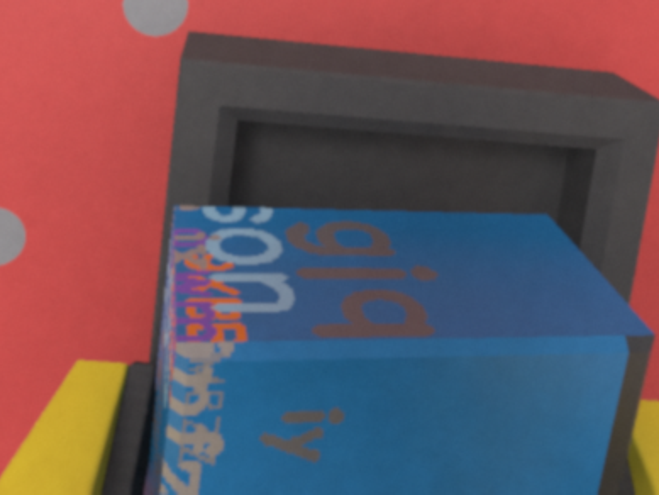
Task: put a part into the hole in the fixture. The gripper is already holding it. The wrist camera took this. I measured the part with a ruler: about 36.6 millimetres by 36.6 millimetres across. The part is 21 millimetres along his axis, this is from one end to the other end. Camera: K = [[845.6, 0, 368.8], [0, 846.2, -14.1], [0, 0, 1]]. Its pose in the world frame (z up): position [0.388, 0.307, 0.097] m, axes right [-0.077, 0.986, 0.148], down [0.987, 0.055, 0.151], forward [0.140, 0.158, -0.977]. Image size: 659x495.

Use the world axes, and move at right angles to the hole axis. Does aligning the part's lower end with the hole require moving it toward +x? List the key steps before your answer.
Move to the right ≈ 7.3 mm, along [-0.32, 0.95, 0.00]
Move further from the camera ≈ -0.4 mm, along [0.95, 0.32, 0.00]
x: 7.3 × -0.32 + -0.4 × 0.95 = -2.7 mm
Answer: no
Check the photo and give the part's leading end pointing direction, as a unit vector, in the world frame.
[-0.06, -0.09, -0.99]
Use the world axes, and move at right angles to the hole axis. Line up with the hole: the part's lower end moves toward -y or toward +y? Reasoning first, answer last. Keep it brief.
Move to the right ≈ 7.3 mm, along [-0.32, 0.95, 0.00]
Move further from the camera ≈ -0.4 mm, along [0.95, 0.32, 0.00]
y: 7.3 × 0.95 + -0.4 × 0.32 = 6.8 mm
Answer: +y
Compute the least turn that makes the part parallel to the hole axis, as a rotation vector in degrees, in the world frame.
[5, -4, 0]
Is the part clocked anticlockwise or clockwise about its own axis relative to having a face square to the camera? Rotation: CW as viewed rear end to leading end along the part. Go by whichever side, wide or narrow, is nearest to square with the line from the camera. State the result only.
clockwise
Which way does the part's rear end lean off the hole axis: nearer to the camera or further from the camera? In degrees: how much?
5° further
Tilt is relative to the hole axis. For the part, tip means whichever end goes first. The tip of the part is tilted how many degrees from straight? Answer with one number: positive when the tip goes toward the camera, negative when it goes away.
+5°
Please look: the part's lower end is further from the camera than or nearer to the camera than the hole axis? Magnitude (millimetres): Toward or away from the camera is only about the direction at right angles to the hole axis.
0.4 mm further
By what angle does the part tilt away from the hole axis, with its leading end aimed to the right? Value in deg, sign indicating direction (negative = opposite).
-4
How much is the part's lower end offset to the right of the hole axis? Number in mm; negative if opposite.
-7.3
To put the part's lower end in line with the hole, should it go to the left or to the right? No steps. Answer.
right
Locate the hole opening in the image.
(402, 317)
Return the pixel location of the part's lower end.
(343, 375)
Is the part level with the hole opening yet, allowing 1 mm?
no
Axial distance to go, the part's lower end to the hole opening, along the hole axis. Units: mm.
6.0 mm
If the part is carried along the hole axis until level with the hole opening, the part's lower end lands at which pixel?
(337, 341)
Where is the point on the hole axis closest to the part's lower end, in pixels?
(413, 349)
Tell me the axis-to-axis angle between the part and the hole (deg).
6
